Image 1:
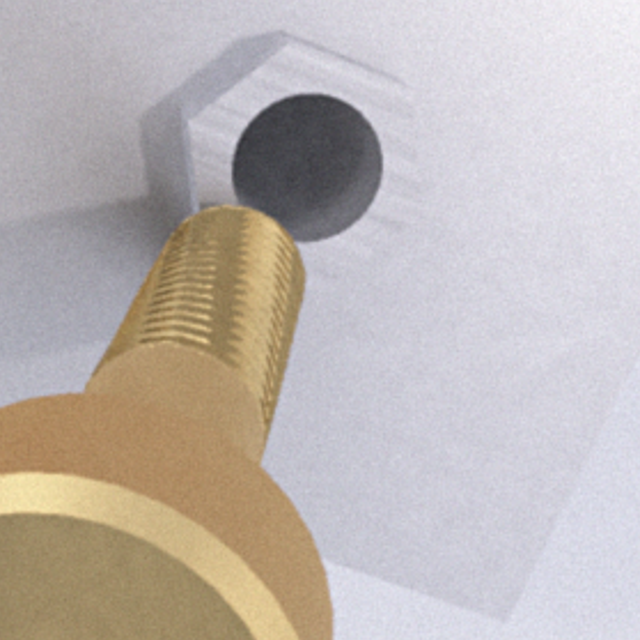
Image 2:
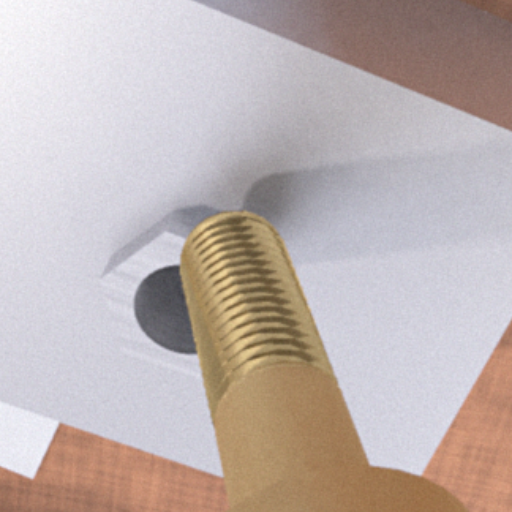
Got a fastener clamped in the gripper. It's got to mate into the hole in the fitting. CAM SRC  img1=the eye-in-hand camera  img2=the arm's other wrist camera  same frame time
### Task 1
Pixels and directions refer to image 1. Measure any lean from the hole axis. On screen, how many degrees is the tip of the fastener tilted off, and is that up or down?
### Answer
2°, up
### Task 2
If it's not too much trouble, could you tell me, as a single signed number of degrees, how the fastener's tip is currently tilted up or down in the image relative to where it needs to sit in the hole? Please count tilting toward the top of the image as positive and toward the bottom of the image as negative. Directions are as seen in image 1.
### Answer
+2°
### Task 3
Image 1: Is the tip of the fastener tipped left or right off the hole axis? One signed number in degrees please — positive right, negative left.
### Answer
16
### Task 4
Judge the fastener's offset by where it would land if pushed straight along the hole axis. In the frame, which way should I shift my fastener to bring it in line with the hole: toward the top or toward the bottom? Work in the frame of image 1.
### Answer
top
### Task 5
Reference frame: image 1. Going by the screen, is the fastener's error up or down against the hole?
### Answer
The error is down on the screen.
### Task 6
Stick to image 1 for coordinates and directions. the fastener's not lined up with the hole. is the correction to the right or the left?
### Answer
to the right
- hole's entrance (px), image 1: (307, 168)
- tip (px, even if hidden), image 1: (232, 273)
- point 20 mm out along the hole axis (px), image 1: (340, 206)
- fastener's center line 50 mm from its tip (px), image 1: (173, 423)
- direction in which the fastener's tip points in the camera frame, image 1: [0.21, -0.26, 0.94]
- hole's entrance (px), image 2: (186, 310)
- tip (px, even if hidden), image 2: (232, 257)
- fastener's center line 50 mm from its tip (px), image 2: (278, 410)
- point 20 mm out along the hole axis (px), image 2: (166, 370)
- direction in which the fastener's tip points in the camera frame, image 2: [-0.22, -0.50, 0.84]
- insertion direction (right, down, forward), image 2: [0.05, -0.54, 0.84]
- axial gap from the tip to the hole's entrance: 2.6 mm
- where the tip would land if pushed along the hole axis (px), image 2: (234, 250)
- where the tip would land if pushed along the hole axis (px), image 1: (229, 268)
